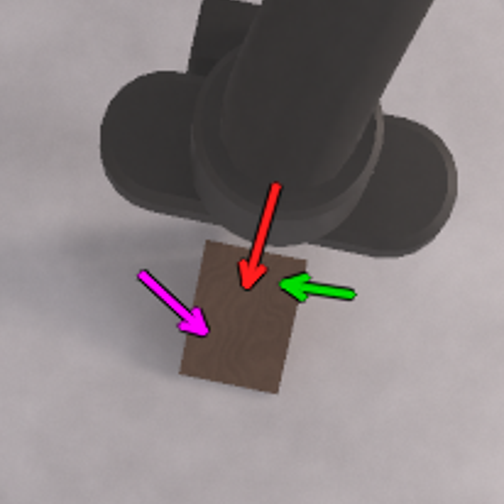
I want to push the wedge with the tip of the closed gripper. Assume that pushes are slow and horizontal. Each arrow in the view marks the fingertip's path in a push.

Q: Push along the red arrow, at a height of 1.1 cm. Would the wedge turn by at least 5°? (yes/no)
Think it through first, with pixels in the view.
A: The push goes from (276, 186) to (247, 284).
In the view, it goes mostly down.
The center of mass is at (245, 302).
The push's line passes through the center of mass.
Pushing down, through the center of mass, slides it with almost no turn.
Answer: no
